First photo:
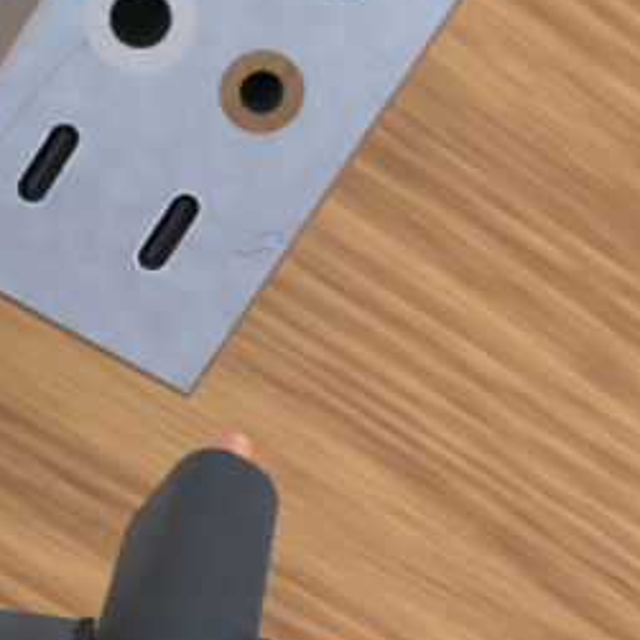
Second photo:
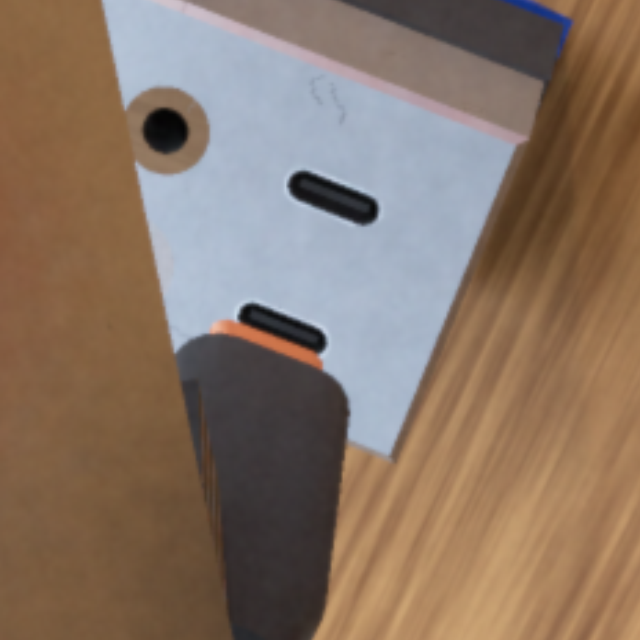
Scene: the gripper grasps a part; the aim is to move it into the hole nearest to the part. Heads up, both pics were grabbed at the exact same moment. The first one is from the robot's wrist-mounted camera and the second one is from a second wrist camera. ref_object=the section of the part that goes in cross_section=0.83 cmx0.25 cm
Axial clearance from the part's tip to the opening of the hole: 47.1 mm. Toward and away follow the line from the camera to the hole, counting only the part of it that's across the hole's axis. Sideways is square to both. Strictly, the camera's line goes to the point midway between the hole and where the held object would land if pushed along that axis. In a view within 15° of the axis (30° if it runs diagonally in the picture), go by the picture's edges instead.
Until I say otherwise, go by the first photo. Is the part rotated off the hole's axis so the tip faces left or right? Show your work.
Tip at (212, 471)
20 mm back along its center line: (180, 614)
If it were straight, that would be at (240, 607)
The difference has a component of 60.6 px left
At about 15.02 px/mm, that's 60.6 / 15.02 = 4.0 mm
Its tail end leans asin(4.0 / 20) = 12° that way, so its tip points right
Answer: right
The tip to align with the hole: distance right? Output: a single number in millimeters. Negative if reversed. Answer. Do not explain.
0.6
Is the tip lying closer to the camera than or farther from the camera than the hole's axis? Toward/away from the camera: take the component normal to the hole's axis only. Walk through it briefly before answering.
The first photo: tip at (212, 471), hole at (168, 232)
The second photo: tip at (266, 348), hole at (333, 197)
Let g be the gap along the axis, d the offset away from the first photo's camera, and s the offset to the right in the first photo
s ≈ -0.6 mm
In the first photo it looks 18.3 mm out along the axis: 0.35 g + 0.94 d = 18.3
In the second photo it looks 11.4 mm out along the axis: 0.26 g - 0.78 d - 0.57 s = 11.4
Solving: g = 47.7 mm, d = 1.7 mm
Answer: farther
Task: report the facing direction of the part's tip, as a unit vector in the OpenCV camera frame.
[0.07, -0.43, 0.90]
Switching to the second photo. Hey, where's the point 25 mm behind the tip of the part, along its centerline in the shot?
(225, 546)
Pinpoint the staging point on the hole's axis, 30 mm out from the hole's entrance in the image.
(279, 285)
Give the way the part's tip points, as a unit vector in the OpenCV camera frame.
[0.07, -0.43, 0.90]
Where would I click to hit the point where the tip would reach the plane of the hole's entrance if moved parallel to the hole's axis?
(353, 196)
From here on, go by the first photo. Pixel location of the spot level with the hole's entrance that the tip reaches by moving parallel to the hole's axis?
(166, 250)
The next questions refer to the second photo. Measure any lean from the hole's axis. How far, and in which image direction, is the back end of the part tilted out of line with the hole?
9° to the right
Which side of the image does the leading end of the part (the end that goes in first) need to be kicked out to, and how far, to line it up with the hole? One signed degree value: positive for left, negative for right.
-9°
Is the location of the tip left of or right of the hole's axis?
right
